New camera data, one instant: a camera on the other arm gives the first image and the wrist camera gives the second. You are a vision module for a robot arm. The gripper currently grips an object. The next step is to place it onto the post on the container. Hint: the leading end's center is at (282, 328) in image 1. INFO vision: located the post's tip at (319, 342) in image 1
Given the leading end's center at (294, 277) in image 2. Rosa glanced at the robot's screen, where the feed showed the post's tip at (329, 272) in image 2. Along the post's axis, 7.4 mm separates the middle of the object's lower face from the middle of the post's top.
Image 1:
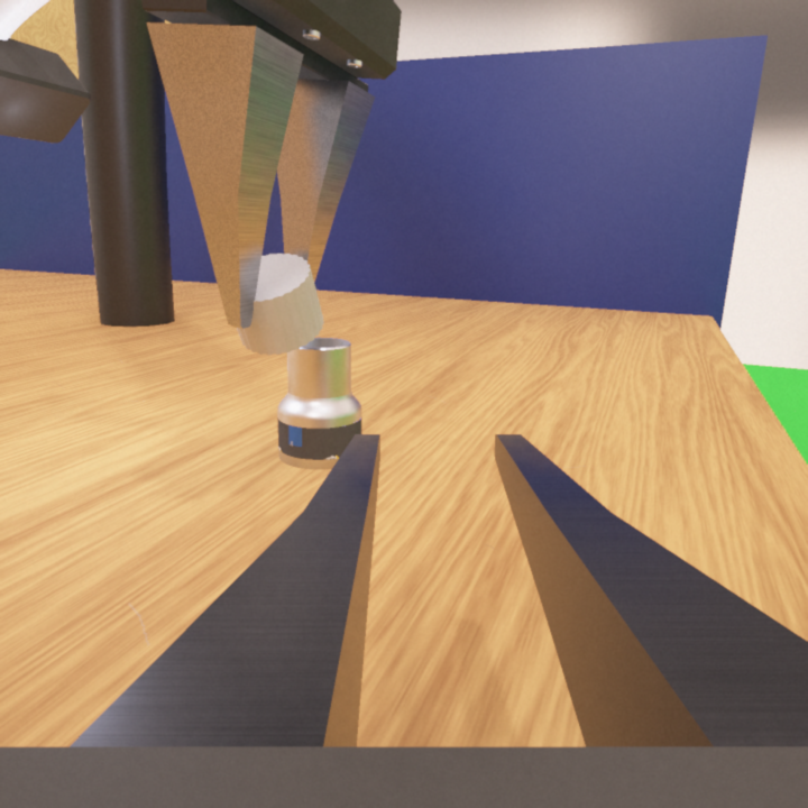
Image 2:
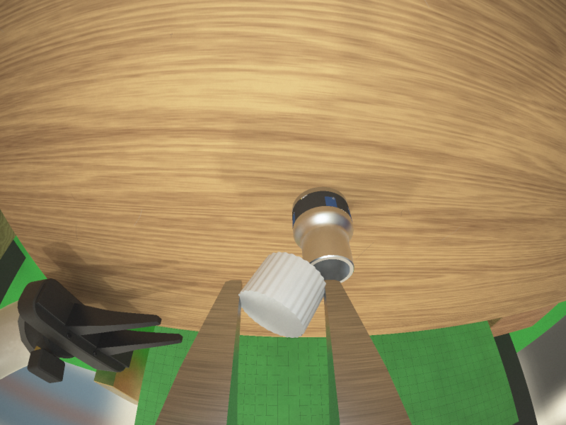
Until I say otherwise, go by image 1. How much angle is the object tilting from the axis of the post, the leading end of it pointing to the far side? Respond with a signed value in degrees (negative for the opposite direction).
26
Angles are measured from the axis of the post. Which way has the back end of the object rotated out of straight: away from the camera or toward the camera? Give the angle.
Toward the camera, 26°
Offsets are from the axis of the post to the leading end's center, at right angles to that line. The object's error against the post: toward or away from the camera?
Toward
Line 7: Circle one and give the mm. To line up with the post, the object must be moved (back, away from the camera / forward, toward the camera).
Back, away from the camera, 12.5 mm
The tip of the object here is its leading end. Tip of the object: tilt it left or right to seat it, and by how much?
Left by 13°
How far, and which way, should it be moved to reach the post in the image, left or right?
13.7 mm right
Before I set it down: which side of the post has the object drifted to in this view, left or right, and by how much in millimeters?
Left, 13.7 millimeters
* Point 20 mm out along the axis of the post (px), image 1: (318, 291)
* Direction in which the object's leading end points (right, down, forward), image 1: [0.13, 0.73, 0.67]
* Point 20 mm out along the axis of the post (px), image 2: (333, 308)
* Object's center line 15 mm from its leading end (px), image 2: (278, 302)
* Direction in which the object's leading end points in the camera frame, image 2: [0.47, -0.58, 0.67]
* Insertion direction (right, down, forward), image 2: [0.00, -0.66, 0.75]
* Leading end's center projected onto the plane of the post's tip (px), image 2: (294, 264)
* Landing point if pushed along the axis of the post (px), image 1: (283, 348)
